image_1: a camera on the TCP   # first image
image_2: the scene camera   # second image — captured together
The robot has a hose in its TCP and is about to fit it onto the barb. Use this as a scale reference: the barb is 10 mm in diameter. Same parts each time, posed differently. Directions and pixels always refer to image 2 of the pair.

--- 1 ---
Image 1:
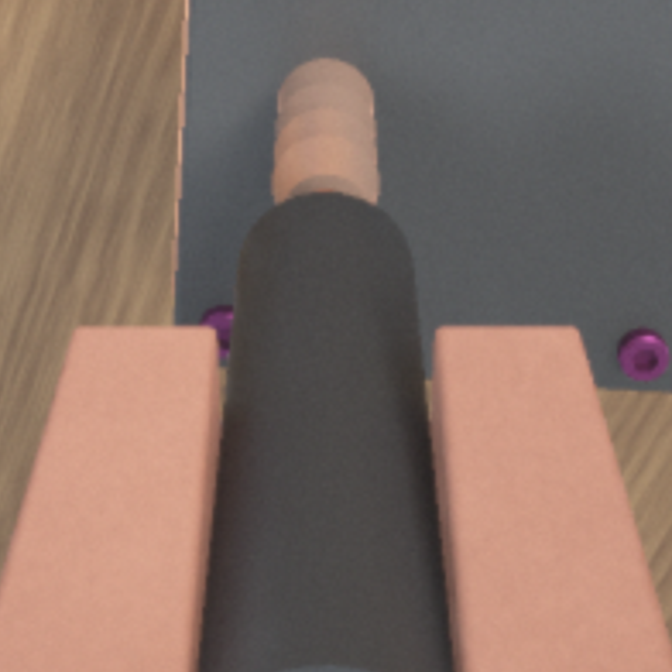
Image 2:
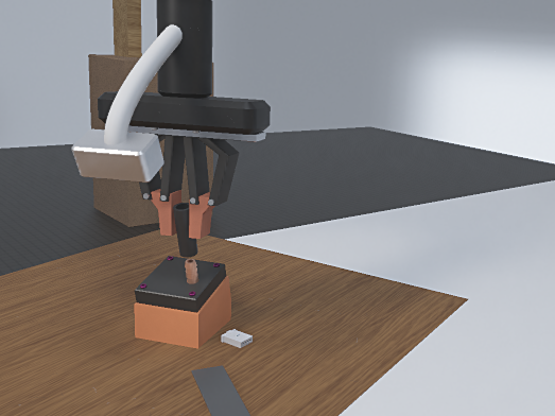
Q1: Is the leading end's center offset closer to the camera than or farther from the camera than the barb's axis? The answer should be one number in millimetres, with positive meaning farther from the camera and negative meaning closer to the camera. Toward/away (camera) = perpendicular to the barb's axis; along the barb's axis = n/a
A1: 0.0

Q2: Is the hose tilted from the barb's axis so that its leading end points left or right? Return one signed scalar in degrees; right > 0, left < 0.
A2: 0

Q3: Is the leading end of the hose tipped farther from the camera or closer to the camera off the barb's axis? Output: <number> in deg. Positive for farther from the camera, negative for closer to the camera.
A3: 0

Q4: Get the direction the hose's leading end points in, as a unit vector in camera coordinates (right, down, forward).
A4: [0.00, 0.89, 0.46]

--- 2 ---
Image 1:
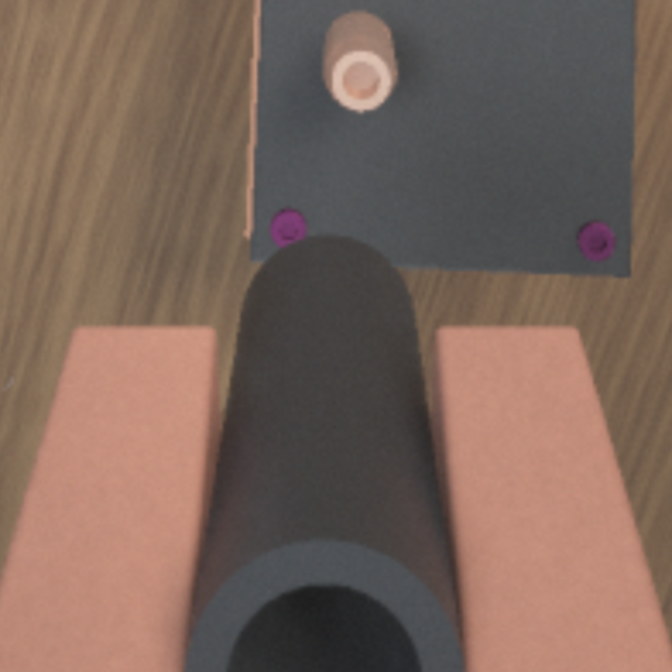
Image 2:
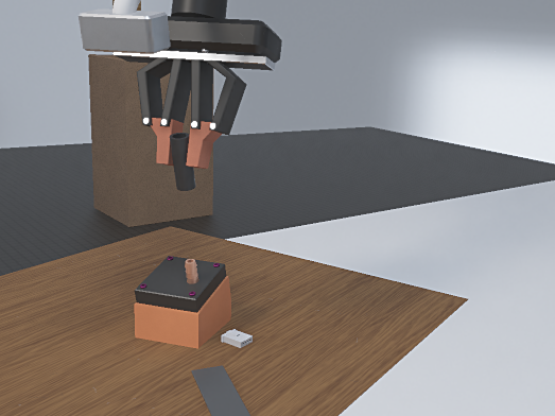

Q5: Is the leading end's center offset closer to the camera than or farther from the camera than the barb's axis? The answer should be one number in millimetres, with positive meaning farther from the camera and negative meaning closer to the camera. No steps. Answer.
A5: +0.3

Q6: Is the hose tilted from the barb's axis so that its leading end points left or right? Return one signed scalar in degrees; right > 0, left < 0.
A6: 0

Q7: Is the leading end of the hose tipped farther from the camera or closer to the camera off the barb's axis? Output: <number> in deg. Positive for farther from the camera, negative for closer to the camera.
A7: 0

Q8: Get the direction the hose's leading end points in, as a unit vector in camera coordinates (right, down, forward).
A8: [0.00, 0.89, 0.46]

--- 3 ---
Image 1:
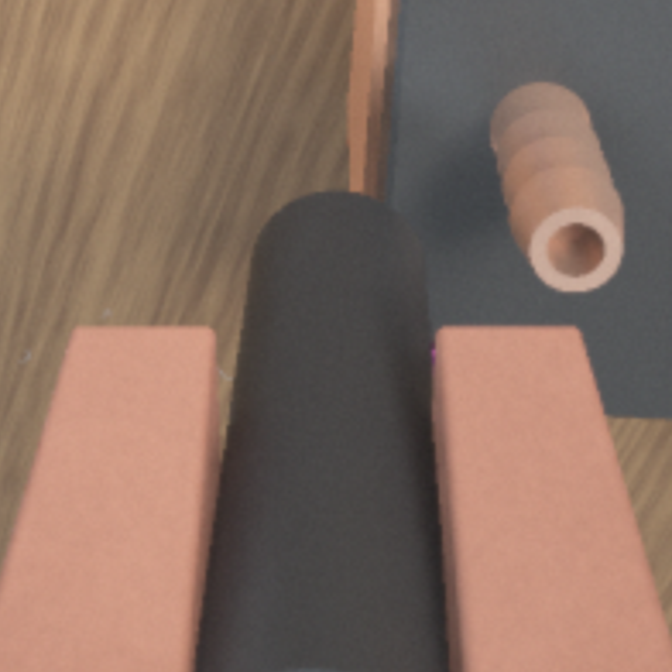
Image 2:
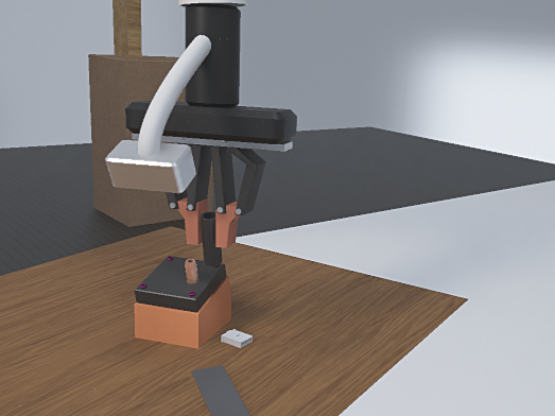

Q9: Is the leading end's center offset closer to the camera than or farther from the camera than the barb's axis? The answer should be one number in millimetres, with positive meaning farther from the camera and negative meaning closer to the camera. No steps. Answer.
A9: -8.4

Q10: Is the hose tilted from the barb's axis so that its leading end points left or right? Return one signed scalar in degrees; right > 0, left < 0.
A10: -2

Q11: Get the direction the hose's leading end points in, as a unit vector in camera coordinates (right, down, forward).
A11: [-0.04, 0.89, 0.46]

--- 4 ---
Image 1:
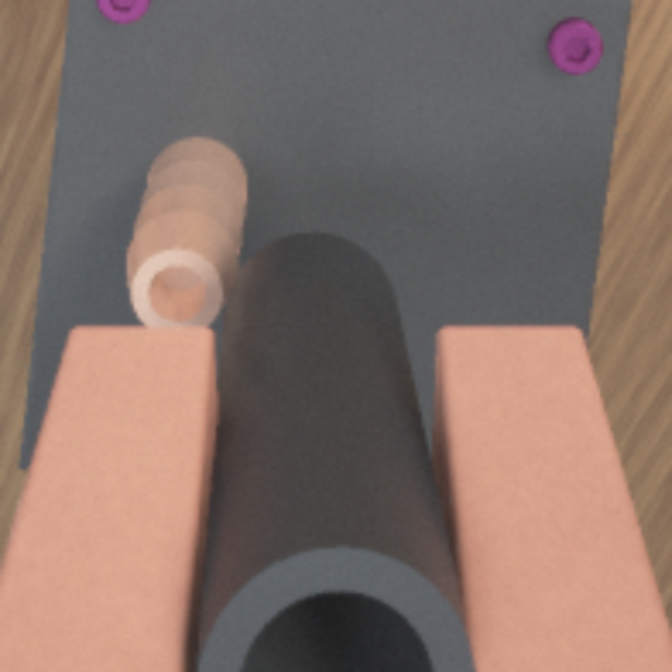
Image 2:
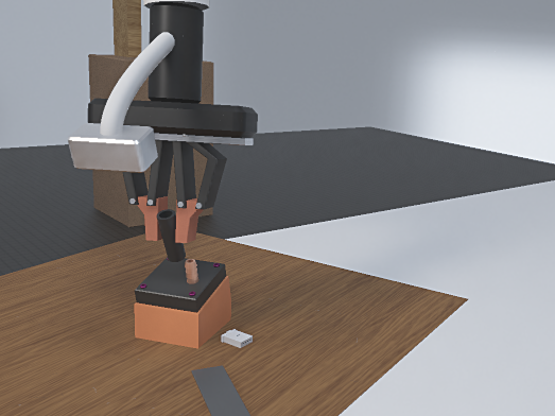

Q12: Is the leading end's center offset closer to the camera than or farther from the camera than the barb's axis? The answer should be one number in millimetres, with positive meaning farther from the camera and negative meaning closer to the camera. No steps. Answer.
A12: +5.9

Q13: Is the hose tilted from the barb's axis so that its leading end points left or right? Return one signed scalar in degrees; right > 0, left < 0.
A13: +5

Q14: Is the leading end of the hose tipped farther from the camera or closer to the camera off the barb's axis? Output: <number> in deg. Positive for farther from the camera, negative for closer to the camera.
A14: +5

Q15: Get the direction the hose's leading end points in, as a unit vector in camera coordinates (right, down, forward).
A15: [0.05, 0.83, 0.56]

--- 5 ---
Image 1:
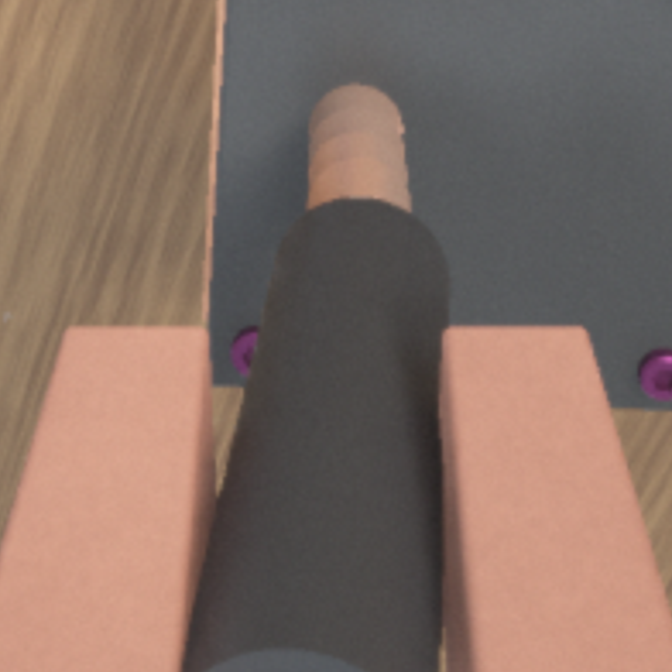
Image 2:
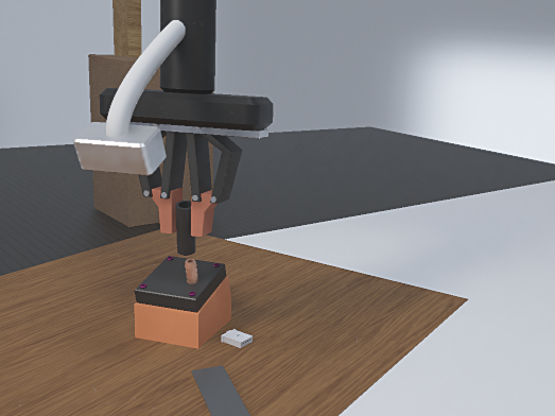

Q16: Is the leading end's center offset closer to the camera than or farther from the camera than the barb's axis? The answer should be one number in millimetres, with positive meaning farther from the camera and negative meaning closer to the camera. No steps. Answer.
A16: -3.5

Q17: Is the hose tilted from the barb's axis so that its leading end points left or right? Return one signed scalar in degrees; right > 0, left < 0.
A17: -5

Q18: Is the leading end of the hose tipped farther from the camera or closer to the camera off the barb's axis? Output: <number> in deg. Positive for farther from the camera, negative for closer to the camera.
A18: +3

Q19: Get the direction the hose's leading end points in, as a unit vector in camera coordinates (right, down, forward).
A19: [-0.11, 0.87, 0.48]
